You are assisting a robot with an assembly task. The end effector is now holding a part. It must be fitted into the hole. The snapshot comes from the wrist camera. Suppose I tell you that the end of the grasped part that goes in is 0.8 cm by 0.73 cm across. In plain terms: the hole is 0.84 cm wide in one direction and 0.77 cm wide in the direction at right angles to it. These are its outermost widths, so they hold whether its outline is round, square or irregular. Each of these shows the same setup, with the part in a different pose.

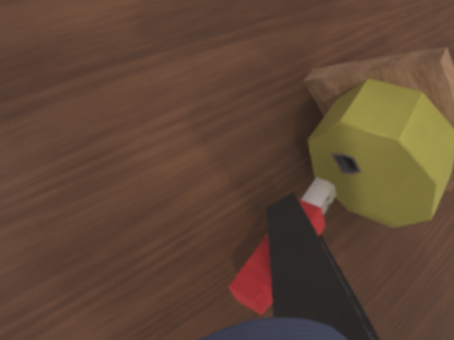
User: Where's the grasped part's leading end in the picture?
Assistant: (326, 186)
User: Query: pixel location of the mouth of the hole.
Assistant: (346, 164)
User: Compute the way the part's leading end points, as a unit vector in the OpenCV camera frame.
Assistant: [0.62, -0.66, 0.42]

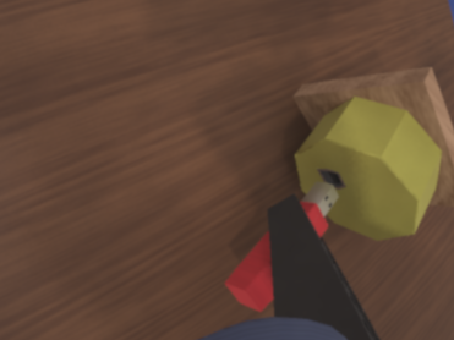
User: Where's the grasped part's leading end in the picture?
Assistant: (328, 190)
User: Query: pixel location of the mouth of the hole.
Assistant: (332, 179)
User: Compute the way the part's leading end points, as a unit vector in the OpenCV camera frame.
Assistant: [0.66, -0.60, 0.45]

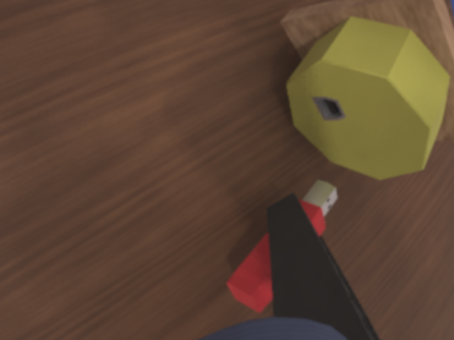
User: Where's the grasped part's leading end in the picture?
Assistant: (328, 189)
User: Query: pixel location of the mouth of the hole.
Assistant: (329, 108)
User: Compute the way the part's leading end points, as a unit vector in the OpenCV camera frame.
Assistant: [0.65, -0.61, 0.46]

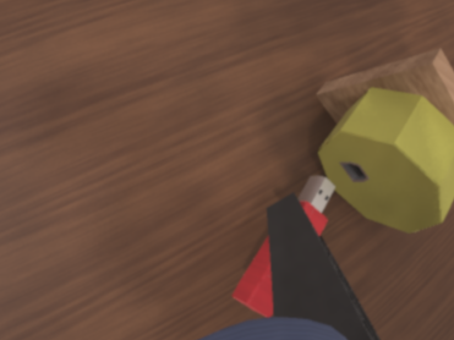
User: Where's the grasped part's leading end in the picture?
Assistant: (324, 181)
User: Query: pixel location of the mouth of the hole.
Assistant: (355, 171)
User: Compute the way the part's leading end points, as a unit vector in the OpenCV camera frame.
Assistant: [0.55, -0.77, 0.33]

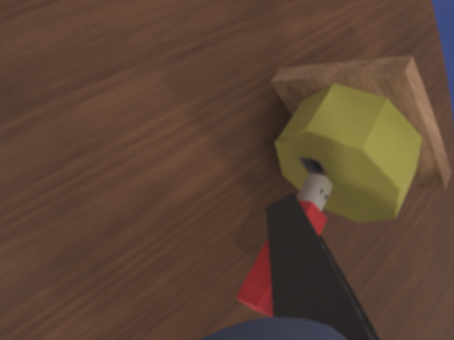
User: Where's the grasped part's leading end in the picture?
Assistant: (321, 179)
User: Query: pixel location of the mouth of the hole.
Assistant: (313, 166)
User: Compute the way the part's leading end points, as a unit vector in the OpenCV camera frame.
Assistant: [0.50, -0.78, 0.38]

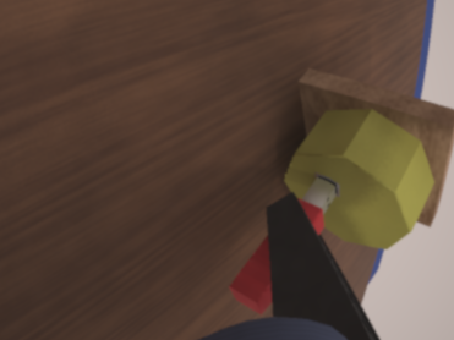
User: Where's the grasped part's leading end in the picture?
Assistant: (327, 187)
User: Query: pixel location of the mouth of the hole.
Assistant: (327, 185)
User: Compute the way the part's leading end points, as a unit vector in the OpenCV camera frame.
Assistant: [0.62, -0.66, 0.43]

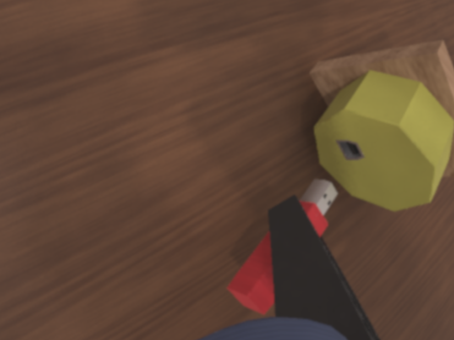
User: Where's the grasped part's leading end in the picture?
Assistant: (327, 186)
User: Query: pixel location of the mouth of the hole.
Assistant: (350, 150)
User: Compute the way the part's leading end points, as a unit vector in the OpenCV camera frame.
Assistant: [0.62, -0.66, 0.42]
